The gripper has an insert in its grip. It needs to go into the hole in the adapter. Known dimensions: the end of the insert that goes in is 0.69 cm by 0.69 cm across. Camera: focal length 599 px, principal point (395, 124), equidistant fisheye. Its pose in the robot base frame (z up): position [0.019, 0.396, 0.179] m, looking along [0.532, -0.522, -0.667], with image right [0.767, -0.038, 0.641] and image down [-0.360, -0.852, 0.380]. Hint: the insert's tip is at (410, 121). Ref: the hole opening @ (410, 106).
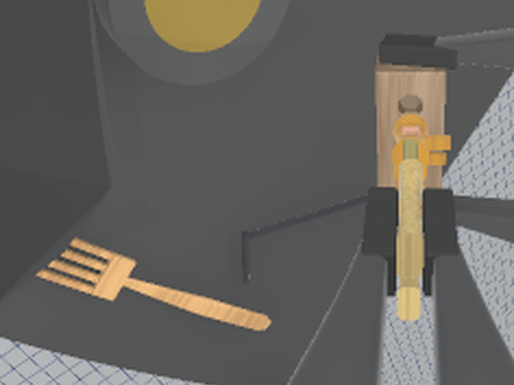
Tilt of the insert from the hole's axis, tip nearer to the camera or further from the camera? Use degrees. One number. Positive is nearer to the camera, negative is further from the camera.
0
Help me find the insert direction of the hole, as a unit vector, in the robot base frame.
[0.66, -0.08, -0.75]
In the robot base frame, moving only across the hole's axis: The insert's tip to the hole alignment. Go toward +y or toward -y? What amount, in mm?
+y, 0.2 mm
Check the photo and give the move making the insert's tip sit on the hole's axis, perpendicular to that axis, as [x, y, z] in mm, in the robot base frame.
[0.0, 0.2, 0.0]
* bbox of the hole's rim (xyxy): [398, 95, 422, 117]
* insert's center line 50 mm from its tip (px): (410, 220)
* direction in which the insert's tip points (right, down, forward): [0.03, -0.45, 0.89]
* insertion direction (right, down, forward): [0.03, -0.45, 0.89]
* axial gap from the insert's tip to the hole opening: 10.1 mm
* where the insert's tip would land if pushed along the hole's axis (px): (410, 107)
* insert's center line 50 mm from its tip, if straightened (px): (409, 220)
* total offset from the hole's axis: 0.2 mm
